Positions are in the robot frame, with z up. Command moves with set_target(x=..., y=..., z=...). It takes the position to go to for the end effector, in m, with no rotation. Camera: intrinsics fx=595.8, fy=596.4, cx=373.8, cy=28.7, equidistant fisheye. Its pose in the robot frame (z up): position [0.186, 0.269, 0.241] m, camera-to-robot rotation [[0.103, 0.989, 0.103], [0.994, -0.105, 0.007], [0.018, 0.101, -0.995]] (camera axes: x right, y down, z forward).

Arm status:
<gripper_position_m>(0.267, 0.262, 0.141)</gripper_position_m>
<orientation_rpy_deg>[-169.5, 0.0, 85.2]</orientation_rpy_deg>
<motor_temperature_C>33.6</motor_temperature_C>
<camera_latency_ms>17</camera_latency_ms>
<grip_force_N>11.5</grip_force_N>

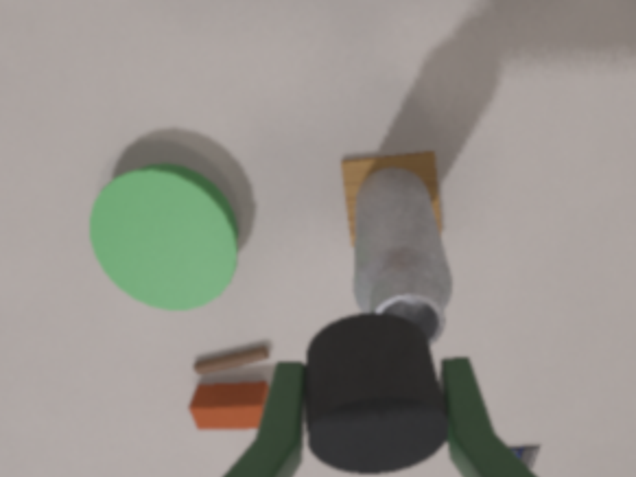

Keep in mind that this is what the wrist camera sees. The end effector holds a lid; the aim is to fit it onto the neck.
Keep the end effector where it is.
set_target(x=0.267, y=0.262, z=0.141)

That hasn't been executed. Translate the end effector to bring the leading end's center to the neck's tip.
set_target(x=0.285, y=0.272, z=0.104)
